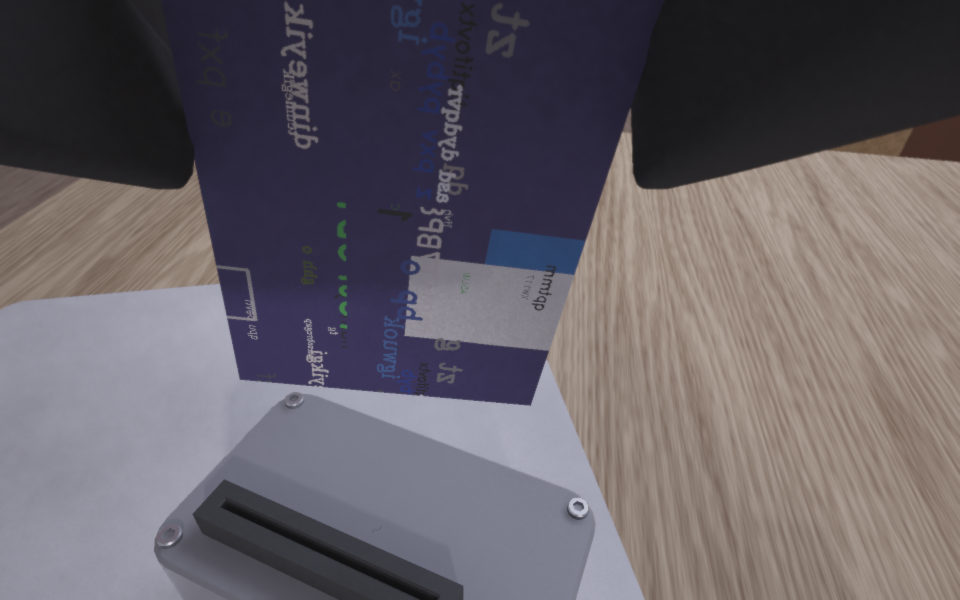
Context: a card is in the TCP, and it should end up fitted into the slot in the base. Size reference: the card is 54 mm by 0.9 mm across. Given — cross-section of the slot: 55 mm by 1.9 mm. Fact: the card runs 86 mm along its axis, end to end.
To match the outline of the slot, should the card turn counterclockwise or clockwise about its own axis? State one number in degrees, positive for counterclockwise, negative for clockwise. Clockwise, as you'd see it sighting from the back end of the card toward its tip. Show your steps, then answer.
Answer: Across its tip, its midline runs from (248, 379) to (523, 403)
Matched to the slot, that would run from (275, 340) to (514, 448)
So it's rolled about 23° counterclockwise
Final answer: -23
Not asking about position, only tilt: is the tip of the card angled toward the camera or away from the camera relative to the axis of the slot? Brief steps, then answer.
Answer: If it were straight, the card would be seen about 43° from end-on
It's seen about 38° from end-on
Its back end leans 43 - 38 = 5° toward the camera, so its tip points away from the camera
Final answer: Away
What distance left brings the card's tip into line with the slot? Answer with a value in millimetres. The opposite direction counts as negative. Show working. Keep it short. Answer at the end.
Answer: Tip at (389, 391), slot at (322, 548)
Gap along the axis ≈ 40.3 mm
Pushed straight in, it lands at (401, 510)
Its miss has a component of 85.1 px right
Scale that way ≈ 4.66 px/mm
Offset = 85.1 / 4.66 = 18.3 mm
Final answer: 18.3
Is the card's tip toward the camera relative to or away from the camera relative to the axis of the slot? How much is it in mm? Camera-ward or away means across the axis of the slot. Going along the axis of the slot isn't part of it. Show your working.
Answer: Tip at (389, 391), slot at (322, 548)
Gap along the axis ≈ 40.3 mm
Pushed straight in, it lands at (401, 510)
Its miss has a component of 14.6 px away from the camera
Scale that way ≈ 4.04 px/mm
Offset = 14.6 / 4.04 = 3.6 mm
Final answer: 3.6 mm away
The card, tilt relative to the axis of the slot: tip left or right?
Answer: Left
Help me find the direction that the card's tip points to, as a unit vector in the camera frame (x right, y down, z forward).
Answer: [-0.16, 0.74, 0.66]
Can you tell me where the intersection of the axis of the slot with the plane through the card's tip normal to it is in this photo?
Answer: (289, 429)
